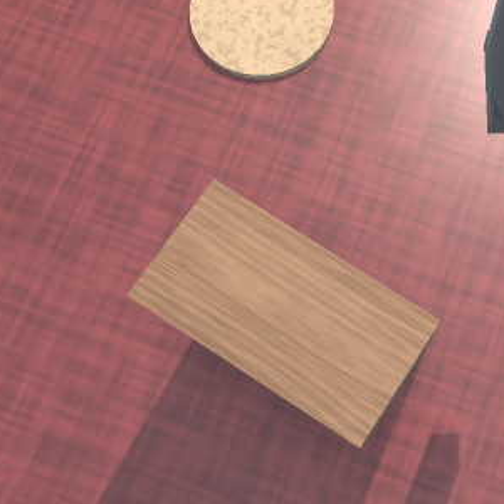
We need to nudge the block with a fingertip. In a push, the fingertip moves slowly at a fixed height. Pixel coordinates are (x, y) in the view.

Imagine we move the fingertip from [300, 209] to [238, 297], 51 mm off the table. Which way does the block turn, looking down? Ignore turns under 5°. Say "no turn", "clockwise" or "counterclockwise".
counterclockwise
